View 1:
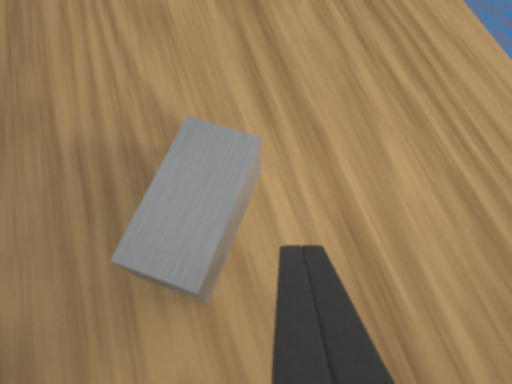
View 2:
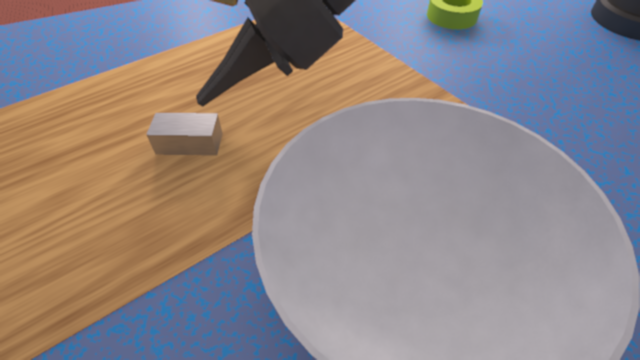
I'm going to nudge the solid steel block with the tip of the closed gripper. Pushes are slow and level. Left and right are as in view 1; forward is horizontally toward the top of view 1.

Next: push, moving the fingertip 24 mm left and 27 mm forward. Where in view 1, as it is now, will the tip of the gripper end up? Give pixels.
(216, 163)

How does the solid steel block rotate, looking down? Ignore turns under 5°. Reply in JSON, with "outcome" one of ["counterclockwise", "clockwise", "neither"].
{"outcome": "counterclockwise"}

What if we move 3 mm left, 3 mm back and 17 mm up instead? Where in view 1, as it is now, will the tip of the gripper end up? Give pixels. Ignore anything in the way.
(298, 246)

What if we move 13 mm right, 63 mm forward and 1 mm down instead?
(327, 74)

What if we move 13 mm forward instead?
(298, 207)
